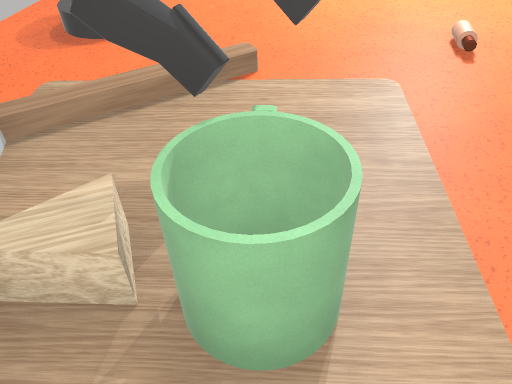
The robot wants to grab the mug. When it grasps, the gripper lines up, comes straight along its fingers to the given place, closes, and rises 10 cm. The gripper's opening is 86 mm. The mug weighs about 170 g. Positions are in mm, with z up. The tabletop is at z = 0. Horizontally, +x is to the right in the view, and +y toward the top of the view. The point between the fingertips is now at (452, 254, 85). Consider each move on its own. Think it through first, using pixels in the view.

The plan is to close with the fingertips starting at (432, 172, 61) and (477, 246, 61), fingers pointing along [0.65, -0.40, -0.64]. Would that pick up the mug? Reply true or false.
Open fingertips: (220, 186) and (317, 90)
Their height above the table: 61 mm
Way in: a finger hits the mug at (172, 142).
Answer: false

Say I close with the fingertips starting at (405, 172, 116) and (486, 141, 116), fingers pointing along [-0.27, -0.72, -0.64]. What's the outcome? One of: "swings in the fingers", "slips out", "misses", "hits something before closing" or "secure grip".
Open fingertips: (114, 50) and (417, 93)
Their height above the table: 116 mm
Way in: clear.
Between the pads: nothing. They close 42 mm to the side of it.
Answer: misses

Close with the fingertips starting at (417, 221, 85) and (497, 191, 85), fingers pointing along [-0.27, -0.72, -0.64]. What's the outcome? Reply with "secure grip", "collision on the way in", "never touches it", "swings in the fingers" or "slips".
Open fingertips: (187, 72) and (392, 102)
Their height above the table: 85 mm
Way in: clear.
Between the pads: nothing. They close 9 mm short of it.
Answer: never touches it
